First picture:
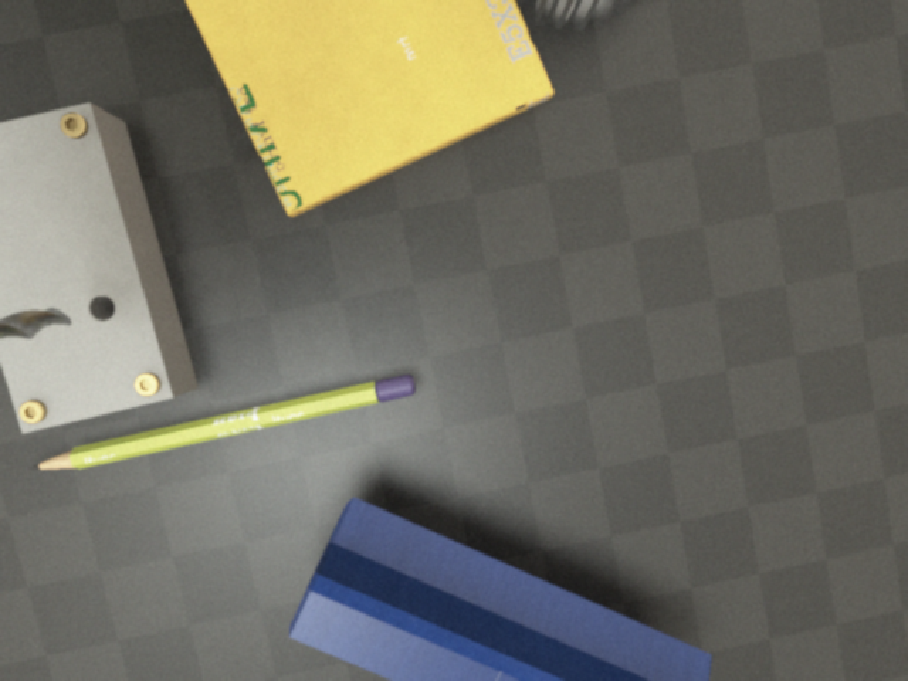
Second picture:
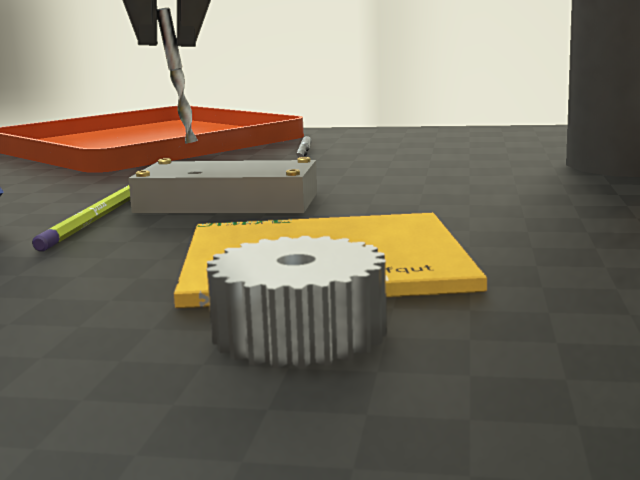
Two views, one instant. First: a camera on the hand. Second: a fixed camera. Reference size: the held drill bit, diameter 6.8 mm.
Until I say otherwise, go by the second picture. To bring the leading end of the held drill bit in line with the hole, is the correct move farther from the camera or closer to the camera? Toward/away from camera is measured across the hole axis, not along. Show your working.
The second picture: leading end at [191, 142], hole at [195, 172]
The first picture: leading end at [59, 316], hole at [101, 308]
Let g be the gap along the axis, d the offset away from the second picture's camera, and s the offset to the right in the second picture
s ≈ -0.8 mm
In the second picture it looks 15.1 mm out along the axis: 0.98 g + 0.18 d = 15.1
In the first picture it looks 9.3 mm out along the axis: 0.51 g + 0.75 d + 0.42 s = 9.3
Solving: g = 14.9 mm, d = 2.7 mm
Answer: closer
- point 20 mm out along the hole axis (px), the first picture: [53, 309]
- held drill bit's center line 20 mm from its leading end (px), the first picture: [6, 330]
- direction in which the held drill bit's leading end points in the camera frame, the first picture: [-0.09, -0.19, 0.98]
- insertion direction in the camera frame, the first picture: [-0.04, -0.07, 1.00]
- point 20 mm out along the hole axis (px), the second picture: [192, 132]
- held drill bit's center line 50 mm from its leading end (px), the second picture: [169, 39]
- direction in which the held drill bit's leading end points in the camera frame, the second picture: [0.17, 0.95, 0.27]
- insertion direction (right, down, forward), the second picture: [0.03, 0.96, 0.27]
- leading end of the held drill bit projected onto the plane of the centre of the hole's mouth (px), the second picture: [193, 171]
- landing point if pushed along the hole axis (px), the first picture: [94, 315]
